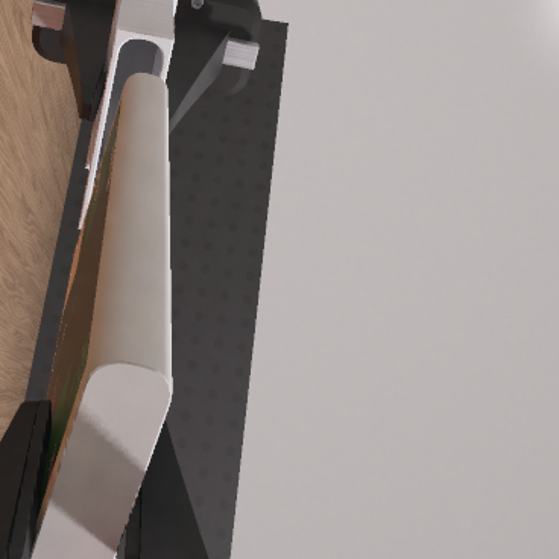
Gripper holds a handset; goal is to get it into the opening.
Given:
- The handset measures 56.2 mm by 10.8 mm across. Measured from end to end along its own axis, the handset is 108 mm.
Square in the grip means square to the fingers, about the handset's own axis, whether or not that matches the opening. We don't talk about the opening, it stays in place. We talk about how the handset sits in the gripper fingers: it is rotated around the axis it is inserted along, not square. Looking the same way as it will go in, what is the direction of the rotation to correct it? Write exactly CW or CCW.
CCW
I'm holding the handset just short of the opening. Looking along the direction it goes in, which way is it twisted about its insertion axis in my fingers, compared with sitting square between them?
Clockwise
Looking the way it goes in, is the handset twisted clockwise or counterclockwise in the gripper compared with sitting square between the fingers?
It's twisted clockwise in the gripper.
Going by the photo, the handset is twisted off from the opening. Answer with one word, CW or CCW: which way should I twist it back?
CCW
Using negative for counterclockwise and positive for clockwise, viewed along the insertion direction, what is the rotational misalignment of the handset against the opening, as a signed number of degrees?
+5°
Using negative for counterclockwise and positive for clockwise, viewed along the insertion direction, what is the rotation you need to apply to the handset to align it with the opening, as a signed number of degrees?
-5°
